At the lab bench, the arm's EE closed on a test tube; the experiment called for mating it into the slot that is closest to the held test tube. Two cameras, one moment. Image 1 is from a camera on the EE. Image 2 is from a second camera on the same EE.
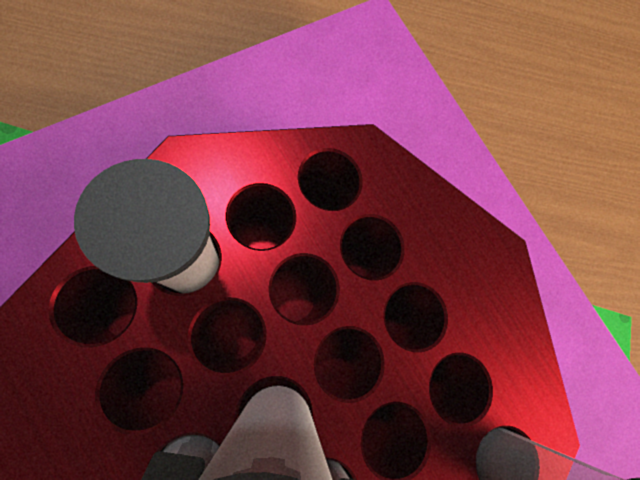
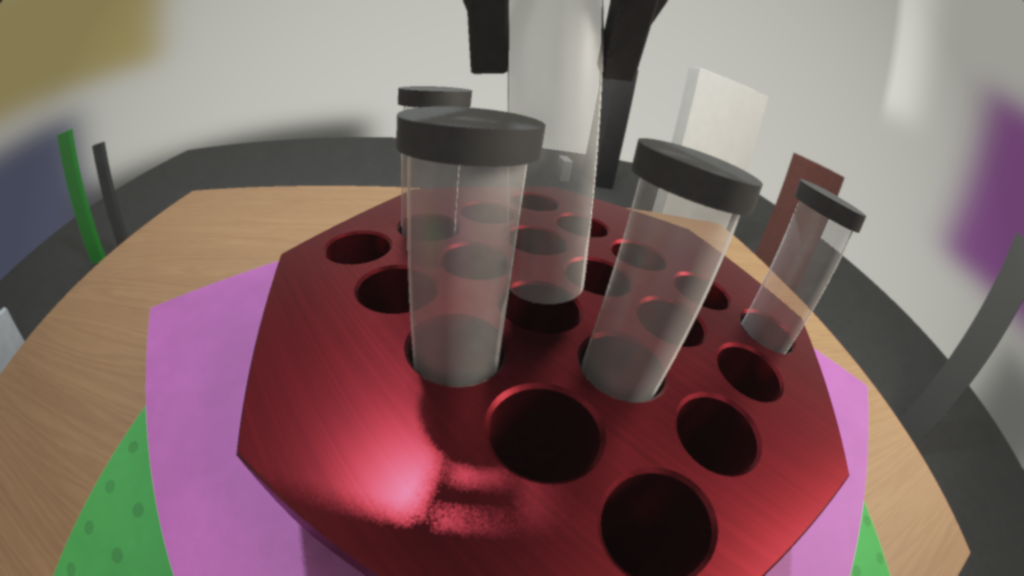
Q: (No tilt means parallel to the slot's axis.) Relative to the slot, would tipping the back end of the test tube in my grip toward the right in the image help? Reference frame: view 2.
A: Yes
